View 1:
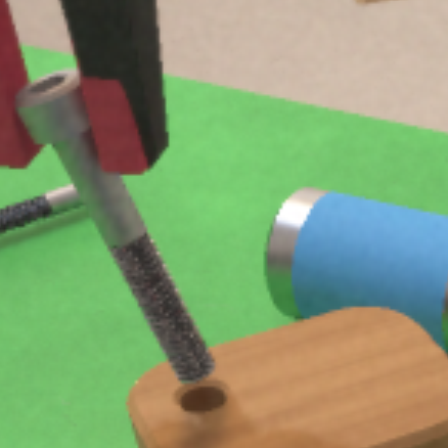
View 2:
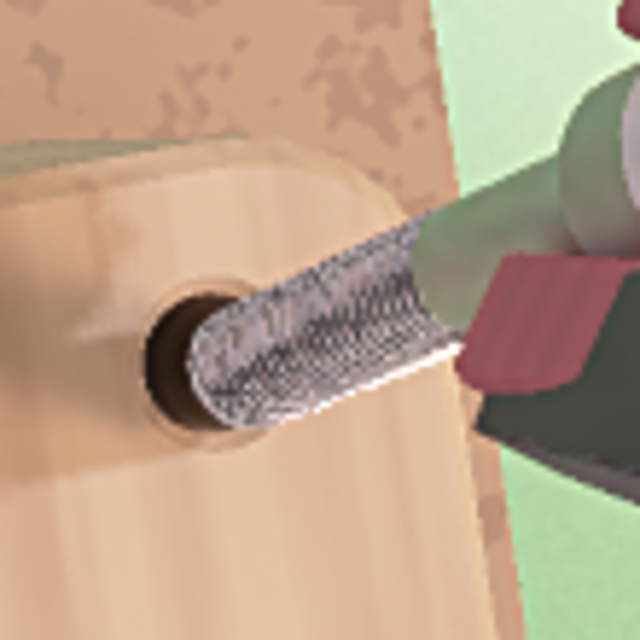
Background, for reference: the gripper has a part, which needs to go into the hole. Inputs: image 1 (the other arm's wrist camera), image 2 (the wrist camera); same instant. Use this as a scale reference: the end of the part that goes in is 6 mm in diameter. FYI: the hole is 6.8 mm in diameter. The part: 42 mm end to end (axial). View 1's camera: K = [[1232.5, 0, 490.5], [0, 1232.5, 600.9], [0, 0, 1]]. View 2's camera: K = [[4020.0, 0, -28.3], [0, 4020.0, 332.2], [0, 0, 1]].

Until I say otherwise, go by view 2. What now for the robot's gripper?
Swing the part's tail end 15° down in the image and 4° toward the camera, pivoting on its leading end. Then slide it straight in.
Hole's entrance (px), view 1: [202, 395]
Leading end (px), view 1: [197, 372]
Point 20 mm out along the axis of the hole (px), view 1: [176, 272]
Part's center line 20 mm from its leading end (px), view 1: [132, 248]
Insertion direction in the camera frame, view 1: [0.01, 0.70, 0.71]
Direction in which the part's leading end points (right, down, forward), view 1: [0.27, 0.70, 0.67]
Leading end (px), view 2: [243, 368]
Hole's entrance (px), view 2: [215, 364]
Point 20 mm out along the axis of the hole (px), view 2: [372, 388]
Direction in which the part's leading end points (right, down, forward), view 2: [-0.37, 0.20, 0.91]
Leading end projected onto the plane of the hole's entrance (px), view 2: [215, 364]
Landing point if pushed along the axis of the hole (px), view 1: [202, 395]
